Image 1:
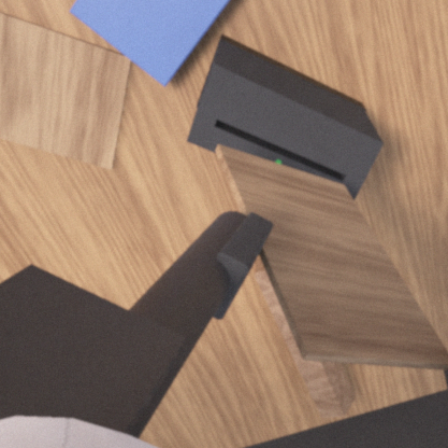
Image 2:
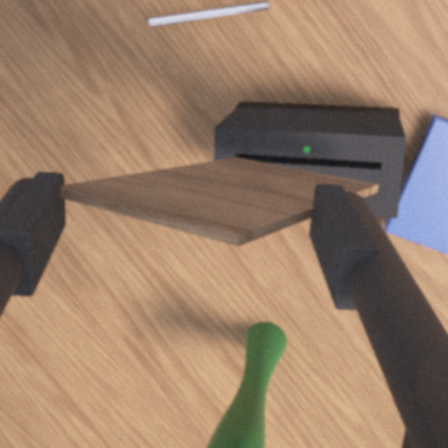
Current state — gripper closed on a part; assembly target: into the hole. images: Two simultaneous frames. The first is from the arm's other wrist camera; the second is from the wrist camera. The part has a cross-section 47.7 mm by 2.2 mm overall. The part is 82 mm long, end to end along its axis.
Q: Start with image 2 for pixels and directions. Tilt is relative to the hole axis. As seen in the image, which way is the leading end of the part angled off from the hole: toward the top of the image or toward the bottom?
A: bottom
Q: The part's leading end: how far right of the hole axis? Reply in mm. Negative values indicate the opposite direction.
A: 0.0
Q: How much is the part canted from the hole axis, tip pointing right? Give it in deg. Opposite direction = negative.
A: +20
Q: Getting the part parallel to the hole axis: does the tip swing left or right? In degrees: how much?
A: left, 20°
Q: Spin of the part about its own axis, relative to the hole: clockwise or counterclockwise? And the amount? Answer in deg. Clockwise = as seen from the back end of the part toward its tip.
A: clockwise, 3°
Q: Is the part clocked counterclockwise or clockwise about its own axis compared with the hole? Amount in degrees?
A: clockwise, 3°
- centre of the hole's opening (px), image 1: [282, 151]
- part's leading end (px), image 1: [284, 168]
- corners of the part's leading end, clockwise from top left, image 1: [218, 143], [343, 184], [340, 189], [215, 150]
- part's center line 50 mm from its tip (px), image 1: [340, 273]
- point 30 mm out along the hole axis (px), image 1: [286, 184]
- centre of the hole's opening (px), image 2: [306, 161]
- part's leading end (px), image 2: [302, 173]
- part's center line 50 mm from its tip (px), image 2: [218, 194]
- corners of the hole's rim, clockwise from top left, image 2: [234, 153], [381, 162], [381, 170], [234, 160]
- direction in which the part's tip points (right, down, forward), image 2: [0.55, -0.14, 0.82]
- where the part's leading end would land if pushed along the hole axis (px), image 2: [306, 161]
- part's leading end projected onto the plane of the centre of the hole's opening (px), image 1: [282, 152]
